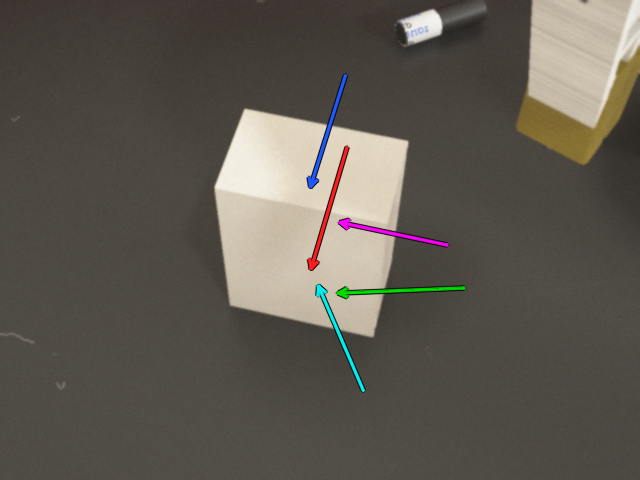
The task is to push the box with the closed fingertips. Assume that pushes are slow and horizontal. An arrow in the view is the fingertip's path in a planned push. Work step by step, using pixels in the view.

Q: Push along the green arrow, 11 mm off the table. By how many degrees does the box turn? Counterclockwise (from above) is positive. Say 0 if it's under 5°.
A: Center of mass: (312, 229)
Path: (463, 288) to (338, 293)
Looking along the push, its line passes 12 mm left of the center of mass.
Pushing on the left turns it clockwise.
Answer: -22
